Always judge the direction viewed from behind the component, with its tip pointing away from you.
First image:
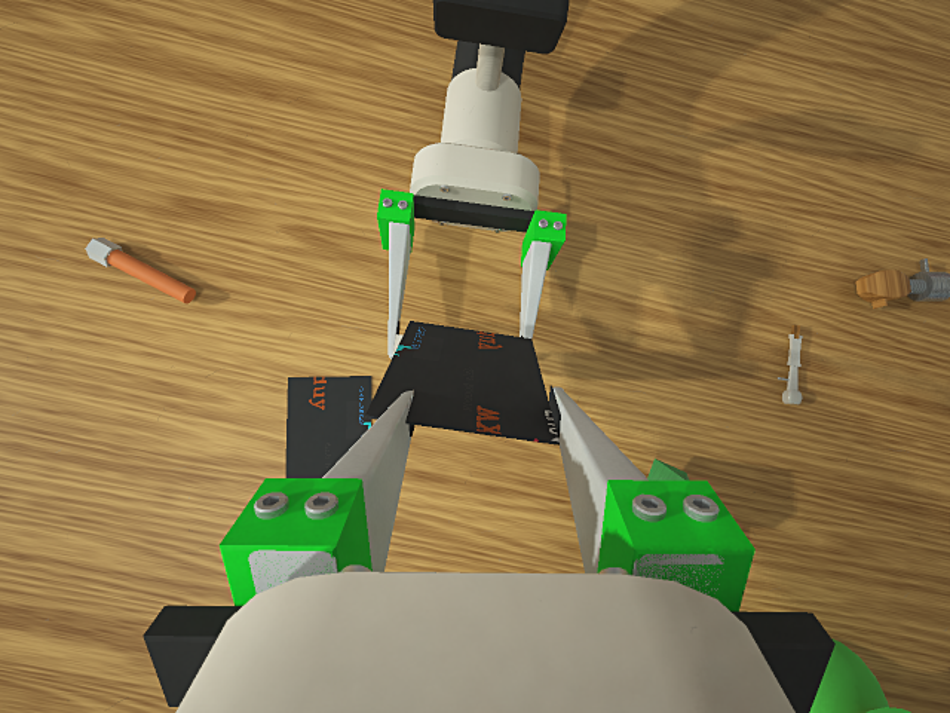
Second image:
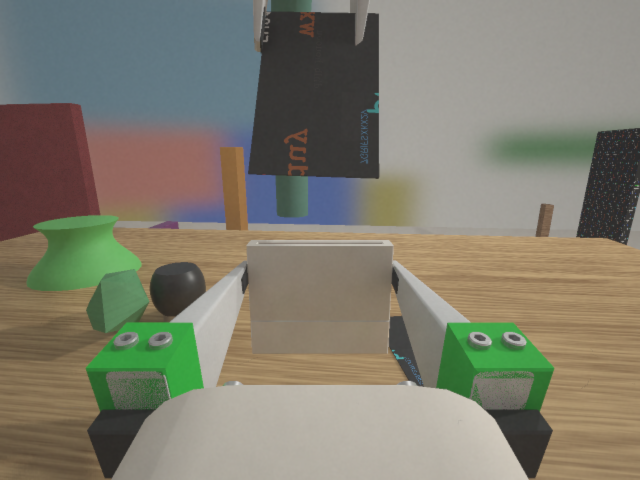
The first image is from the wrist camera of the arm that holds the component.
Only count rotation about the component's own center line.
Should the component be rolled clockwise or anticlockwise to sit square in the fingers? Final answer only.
anticlockwise
